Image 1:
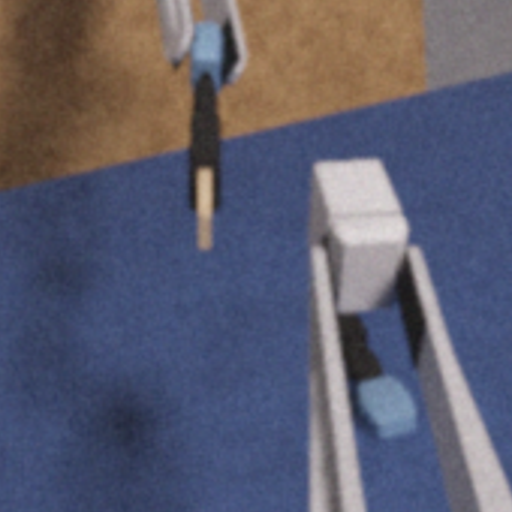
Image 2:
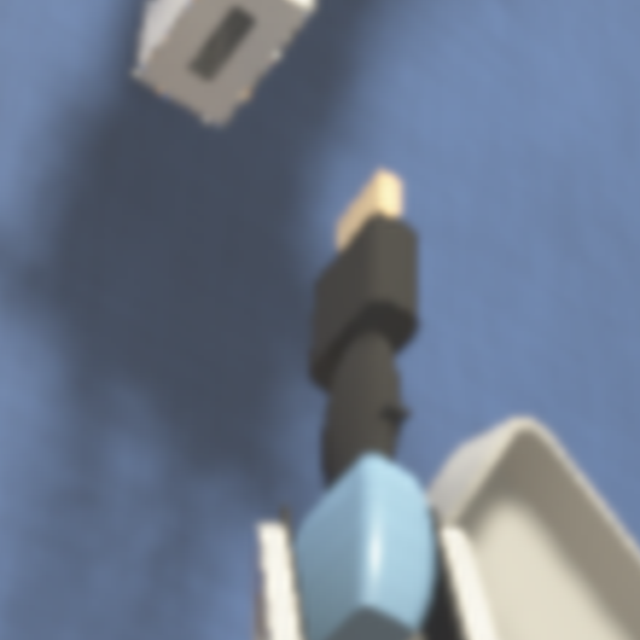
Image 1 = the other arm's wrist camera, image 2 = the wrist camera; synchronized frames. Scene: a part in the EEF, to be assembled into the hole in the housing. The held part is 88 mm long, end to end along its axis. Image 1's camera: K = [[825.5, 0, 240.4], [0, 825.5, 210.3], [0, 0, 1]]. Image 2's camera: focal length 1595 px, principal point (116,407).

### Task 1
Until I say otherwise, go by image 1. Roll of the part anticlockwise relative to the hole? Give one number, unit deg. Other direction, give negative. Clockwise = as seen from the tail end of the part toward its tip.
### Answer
2
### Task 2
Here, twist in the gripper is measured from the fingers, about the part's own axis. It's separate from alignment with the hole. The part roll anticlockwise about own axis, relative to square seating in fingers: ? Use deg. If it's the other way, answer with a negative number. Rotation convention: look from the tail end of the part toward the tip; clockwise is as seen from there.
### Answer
-29
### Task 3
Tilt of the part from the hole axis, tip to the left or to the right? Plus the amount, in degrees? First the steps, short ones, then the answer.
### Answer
Tip at (204,232)
50 mm back along its center line: (205,109)
If it were straight, that would be at (190,114)
The difference has a component of 15.6 px to the right
At about 3.73 px/mm, that's 15.6 / 3.73 = 4.2 mm
Its tail end leans asin(4.2 / 50) = 5° that way, so its tip points to the left
Answer: 5 degrees left
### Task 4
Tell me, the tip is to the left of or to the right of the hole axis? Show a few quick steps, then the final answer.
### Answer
Tip at (204,232), hole at (342,202)
Gap along the axis ≈ 2.3 mm
Pushed straight in, it lands at (205,238)
Its miss has a component of 141.6 px to the left
Scale that way ≈ 4.61 px/mm
Offset = 141.6 / 4.61 = 30.7 mm
Answer: left
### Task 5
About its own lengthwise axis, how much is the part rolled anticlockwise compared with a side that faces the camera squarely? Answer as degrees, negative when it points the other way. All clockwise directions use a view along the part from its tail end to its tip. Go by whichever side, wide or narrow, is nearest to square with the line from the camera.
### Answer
0
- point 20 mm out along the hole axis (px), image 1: (324,150)
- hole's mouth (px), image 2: (222,44)
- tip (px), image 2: (367,200)
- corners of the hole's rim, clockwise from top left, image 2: (233,3), (259,19), (210,84), (185,68)
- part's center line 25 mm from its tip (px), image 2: (364,298)
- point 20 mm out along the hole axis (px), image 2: (216,122)
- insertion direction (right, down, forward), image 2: [0.08, -0.65, 0.75]
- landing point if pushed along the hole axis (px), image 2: (367,191)
